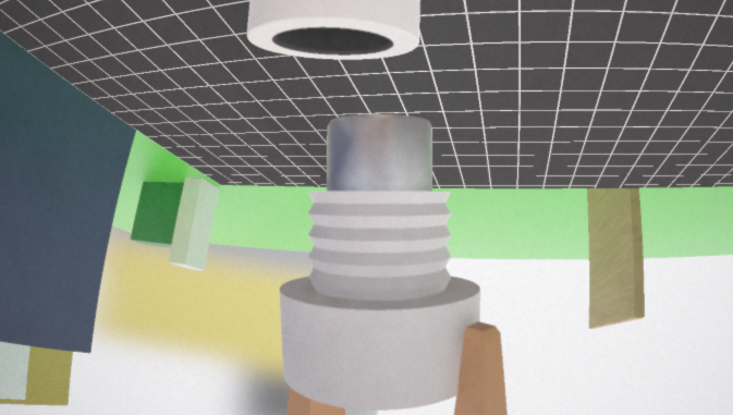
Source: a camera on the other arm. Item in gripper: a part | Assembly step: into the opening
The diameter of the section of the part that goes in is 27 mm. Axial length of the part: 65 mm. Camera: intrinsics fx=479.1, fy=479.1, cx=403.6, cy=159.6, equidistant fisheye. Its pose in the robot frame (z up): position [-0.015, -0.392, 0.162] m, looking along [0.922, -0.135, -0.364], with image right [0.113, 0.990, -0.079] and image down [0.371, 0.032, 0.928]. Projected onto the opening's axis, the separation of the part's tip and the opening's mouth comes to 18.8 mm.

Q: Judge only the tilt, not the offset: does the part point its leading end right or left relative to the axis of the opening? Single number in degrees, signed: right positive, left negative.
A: -1.4
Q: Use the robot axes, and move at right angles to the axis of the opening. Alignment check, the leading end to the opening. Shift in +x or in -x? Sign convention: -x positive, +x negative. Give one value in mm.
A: +9
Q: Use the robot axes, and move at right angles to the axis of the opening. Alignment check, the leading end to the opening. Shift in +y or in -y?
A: -y
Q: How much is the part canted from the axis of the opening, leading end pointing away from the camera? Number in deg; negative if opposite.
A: +4.9
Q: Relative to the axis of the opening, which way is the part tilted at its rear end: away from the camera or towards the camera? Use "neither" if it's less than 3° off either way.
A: towards
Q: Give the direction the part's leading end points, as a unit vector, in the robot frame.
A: [-0.30, -0.04, -0.95]
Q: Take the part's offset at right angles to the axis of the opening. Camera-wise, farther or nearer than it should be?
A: Farther
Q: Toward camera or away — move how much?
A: 7 mm toward the camera.
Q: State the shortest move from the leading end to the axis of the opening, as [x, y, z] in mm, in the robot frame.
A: [-9.4, -10.5, 3.8]
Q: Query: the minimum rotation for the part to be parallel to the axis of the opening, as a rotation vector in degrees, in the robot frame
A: [2, 4, -1]
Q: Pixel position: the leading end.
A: x=379, y=122
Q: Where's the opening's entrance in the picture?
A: x=332, y=42
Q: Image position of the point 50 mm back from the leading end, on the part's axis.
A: x=380, y=315
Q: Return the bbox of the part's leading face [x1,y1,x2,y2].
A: [330, 114, 429, 129]
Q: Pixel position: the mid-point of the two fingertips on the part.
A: x=389, y=300
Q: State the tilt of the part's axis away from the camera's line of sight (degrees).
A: 81.3°
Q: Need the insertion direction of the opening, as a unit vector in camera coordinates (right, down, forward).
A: [0.03, -1.00, -0.01]
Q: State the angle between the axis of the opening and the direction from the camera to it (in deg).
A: 76.9°
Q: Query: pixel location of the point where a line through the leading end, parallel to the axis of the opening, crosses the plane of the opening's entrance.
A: x=382, y=51
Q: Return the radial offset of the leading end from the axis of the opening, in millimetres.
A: 15 mm
